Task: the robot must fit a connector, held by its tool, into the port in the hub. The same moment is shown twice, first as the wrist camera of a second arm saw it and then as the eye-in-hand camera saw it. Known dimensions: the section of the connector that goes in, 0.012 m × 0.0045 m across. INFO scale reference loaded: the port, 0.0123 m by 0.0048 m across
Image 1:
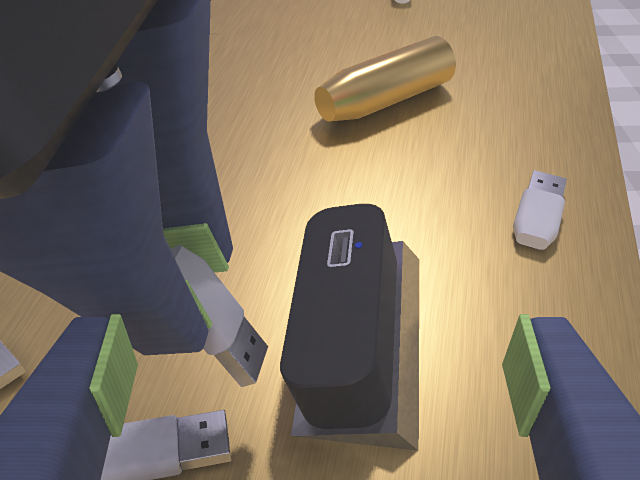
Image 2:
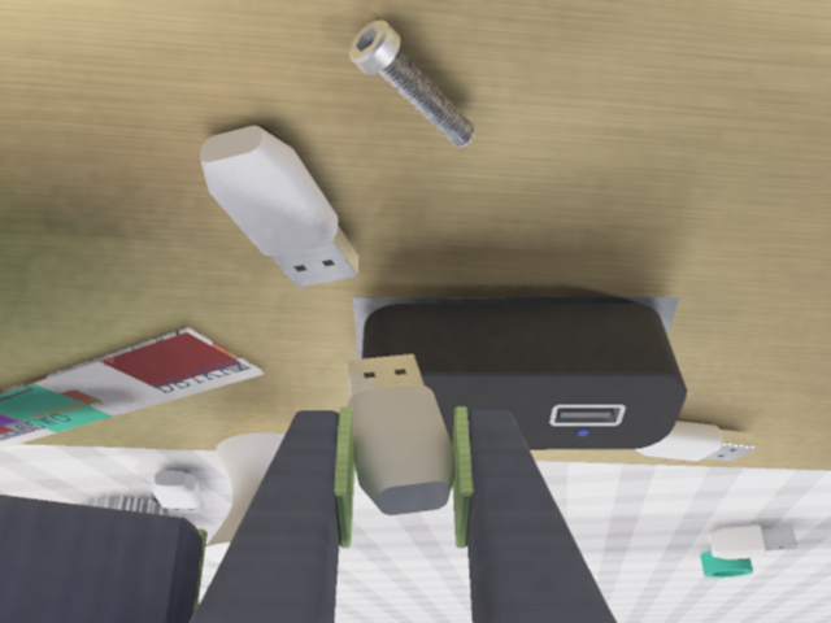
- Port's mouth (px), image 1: [340, 247]
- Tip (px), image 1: [255, 366]
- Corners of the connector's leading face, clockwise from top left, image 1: [254, 350], [269, 346], [256, 383], [241, 388]
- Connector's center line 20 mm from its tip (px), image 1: [207, 308]
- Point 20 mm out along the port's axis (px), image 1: [321, 193]
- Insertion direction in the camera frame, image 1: [0.26, 0.70, 0.66]
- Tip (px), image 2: [381, 367]
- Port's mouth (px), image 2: [587, 415]
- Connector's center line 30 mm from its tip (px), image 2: [408, 475]
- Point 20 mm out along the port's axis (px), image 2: [607, 504]
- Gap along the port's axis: 3 mm
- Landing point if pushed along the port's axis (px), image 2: [381, 357]
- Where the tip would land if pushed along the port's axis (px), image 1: [258, 372]
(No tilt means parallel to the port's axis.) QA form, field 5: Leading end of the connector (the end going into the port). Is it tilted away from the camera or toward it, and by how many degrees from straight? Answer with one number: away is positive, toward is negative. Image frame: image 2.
15°
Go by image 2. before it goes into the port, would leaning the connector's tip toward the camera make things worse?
no
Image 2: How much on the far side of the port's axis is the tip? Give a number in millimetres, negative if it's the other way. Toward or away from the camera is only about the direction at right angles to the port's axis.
-22
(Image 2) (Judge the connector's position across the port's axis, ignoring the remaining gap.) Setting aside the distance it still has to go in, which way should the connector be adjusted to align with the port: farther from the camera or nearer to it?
Farther
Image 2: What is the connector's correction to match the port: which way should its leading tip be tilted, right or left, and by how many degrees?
Right, 11 degrees
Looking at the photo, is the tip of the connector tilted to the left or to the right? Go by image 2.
To the left.
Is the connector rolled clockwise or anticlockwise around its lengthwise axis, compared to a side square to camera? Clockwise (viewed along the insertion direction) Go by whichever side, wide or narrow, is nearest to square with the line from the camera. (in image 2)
Clockwise
